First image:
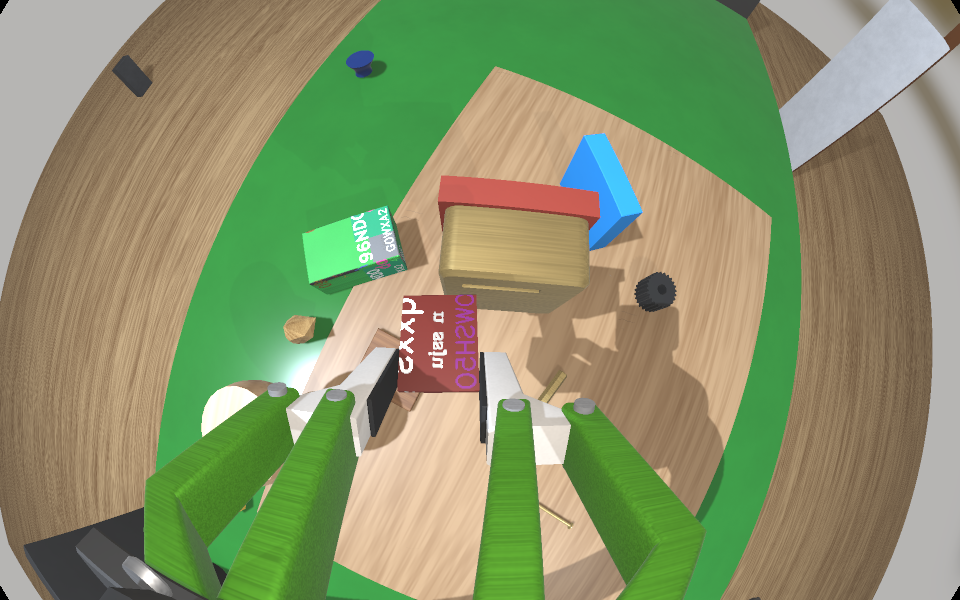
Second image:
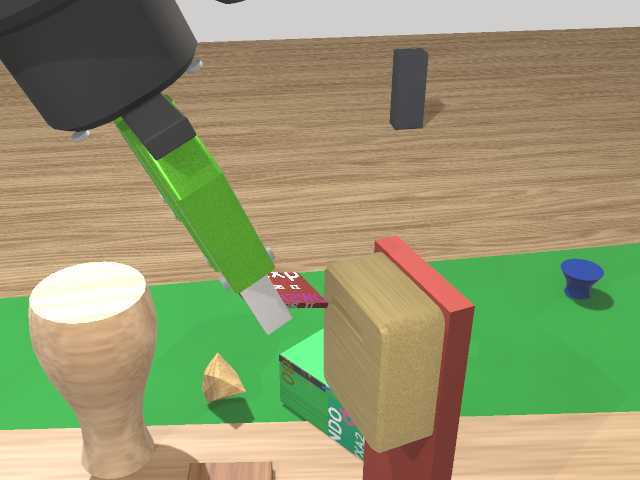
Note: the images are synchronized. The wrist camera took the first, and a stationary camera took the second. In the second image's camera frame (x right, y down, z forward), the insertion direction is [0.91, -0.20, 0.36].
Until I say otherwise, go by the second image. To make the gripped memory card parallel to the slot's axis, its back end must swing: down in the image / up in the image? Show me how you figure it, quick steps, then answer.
Leading end at (312, 289)
10 mm back along its center line: (290, 289)
If it were straight, that would be at (288, 295)
The difference has a component of 5.1 px up in the image
At about 2.68 px/mm, that's 5.1 / 2.68 = 1.9 mm
Its back end leans asin(1.9 / 10) = 11° that way, so its leading end points down in the image
=> down
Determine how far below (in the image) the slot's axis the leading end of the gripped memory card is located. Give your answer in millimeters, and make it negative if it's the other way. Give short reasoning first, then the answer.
Leading end at (312, 289), slot at (346, 316)
Gap along the axis ≈ 4.3 mm
Pushed straight in, it lands at (322, 287)
Its miss has a component of 34.2 px up in the image
Scale that way ≈ 2.7 px/mm
Offset = 34.2 / 2.7 = 12.7 mm
=> -12.7
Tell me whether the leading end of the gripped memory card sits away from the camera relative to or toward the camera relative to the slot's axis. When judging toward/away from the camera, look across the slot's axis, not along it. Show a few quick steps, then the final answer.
The second image: leading end at (312, 289), slot at (346, 316)
The first image: leading end at (439, 296), slot at (501, 288)
Let g be the gap along the axis, d the offset away from the second image's camera, and s the offset downward in the second image
s ≈ -12.7 mm
In the second image it looks 9.7 mm out along the axis: 0.93 g + 0.37 d + 0.01 s = 9.7
In the first image it looks -20.0 mm across the axis (right is positive): -0.85 d + 0.53 s = -20.0
Solving: g = 4.4 mm, d = 15.6 mm
=> away
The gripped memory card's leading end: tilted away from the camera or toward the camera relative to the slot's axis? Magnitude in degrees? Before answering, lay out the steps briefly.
Leading end at (312, 289)
10 mm back along its center line: (290, 289)
If it were straight, that would be at (288, 295)
The difference has a component of 2.0 px toward the camera
At about 0.82 px/mm, that's 2.0 / 0.82 = 2.4 mm
Its back end leans asin(2.4 / 10) = 14° that way, so its leading end points away from the camera
=> 14° away
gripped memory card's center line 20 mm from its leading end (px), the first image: (438, 353)
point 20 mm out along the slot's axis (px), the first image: (497, 348)
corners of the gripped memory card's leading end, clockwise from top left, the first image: (403, 295), (476, 294), (476, 297), (404, 298)
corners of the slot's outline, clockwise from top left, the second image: (330, 292), (363, 331), (362, 342), (330, 302)
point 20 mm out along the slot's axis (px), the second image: (294, 330)
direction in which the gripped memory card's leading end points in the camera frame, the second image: [0.83, 0.04, 0.56]
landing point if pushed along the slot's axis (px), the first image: (441, 283)
